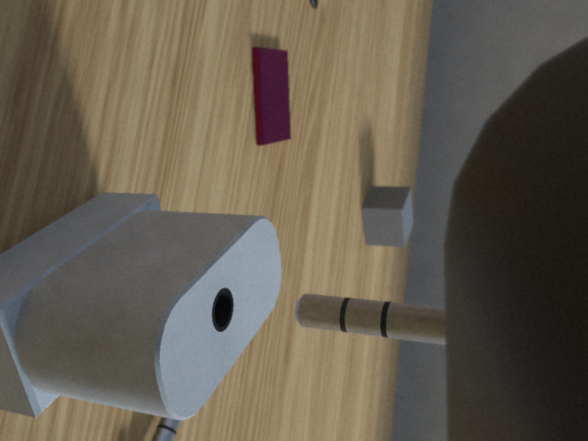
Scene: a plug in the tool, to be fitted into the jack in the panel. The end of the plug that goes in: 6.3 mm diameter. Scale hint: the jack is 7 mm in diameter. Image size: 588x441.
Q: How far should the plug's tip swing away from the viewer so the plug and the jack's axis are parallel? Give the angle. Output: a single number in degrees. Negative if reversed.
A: 0.0
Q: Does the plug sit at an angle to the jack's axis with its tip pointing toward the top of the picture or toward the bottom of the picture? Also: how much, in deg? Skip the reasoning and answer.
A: 0.0 degrees
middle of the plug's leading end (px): (299, 309)
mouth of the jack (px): (223, 309)
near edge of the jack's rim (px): (214, 308)
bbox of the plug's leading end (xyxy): [295, 297, 304, 321]
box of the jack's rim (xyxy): [214, 292, 231, 327]
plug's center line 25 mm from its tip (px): (432, 324)
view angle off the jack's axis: 61.8 degrees
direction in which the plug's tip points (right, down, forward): [-0.92, -0.05, 0.39]
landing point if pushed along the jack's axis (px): (223, 300)
